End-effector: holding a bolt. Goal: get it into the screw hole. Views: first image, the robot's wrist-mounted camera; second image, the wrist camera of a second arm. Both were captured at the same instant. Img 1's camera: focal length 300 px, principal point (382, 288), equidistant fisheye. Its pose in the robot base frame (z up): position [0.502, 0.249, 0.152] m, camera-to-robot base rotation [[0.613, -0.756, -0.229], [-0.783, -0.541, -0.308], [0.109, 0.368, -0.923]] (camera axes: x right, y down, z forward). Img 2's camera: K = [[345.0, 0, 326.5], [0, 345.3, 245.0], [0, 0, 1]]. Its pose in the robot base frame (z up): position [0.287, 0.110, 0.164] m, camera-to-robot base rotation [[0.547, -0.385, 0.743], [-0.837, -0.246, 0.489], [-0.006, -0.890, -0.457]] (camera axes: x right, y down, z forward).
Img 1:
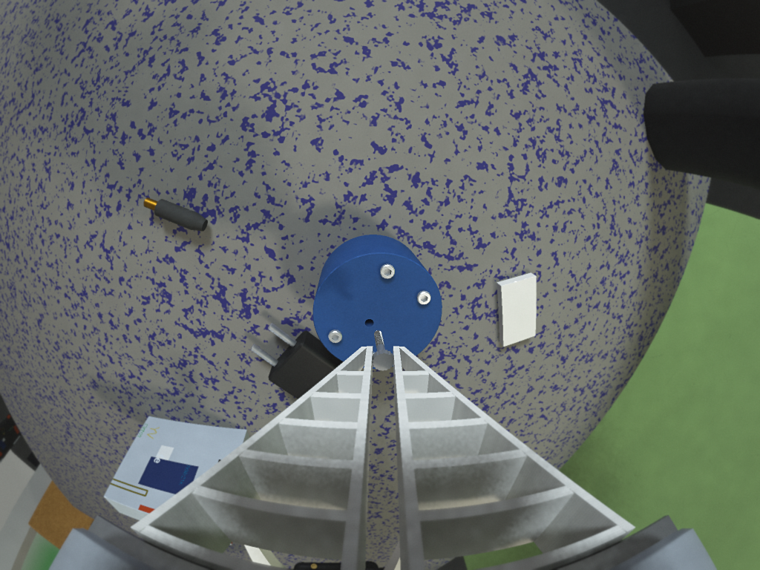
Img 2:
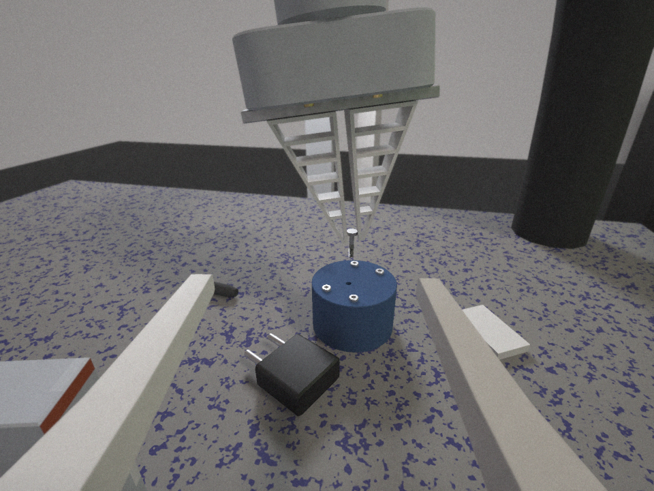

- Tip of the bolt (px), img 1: (377, 333)
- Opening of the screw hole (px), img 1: (369, 322)
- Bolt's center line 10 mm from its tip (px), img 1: (380, 347)
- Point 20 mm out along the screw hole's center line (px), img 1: (373, 347)
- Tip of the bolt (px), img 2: (351, 256)
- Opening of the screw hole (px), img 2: (348, 283)
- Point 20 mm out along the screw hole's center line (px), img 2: (349, 257)
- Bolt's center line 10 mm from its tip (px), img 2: (351, 243)
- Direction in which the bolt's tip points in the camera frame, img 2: [0.01, 0.89, 0.46]
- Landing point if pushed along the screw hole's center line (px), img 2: (350, 279)
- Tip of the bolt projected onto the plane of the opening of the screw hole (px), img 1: (374, 313)

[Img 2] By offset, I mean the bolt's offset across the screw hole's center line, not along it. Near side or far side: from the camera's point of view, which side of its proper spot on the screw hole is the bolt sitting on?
Far side

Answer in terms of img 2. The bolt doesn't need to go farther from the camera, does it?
No, it doesn't.

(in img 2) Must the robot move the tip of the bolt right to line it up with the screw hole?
No

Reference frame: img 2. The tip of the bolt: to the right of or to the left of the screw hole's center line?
Right

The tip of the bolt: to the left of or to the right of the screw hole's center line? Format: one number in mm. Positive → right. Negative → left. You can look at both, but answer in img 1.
3

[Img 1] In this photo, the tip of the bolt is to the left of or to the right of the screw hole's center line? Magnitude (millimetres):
Right, 3 mm
